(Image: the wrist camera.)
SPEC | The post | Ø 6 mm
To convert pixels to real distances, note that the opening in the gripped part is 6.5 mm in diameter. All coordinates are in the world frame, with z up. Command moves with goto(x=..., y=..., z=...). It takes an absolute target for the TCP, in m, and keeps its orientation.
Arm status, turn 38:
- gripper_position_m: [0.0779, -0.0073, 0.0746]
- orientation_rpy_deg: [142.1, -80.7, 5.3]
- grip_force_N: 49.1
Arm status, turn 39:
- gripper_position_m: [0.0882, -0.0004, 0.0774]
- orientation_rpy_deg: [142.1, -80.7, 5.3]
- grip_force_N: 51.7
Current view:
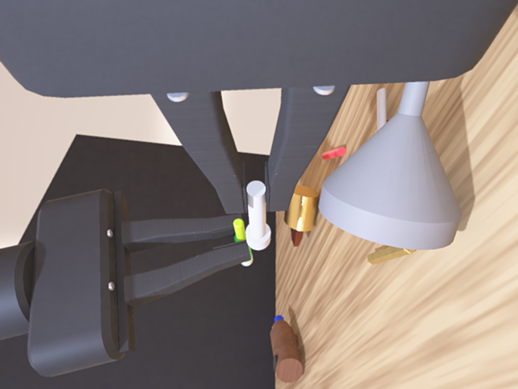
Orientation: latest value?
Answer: [142.1, -80.7, 5.3]

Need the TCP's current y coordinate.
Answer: -0.0004
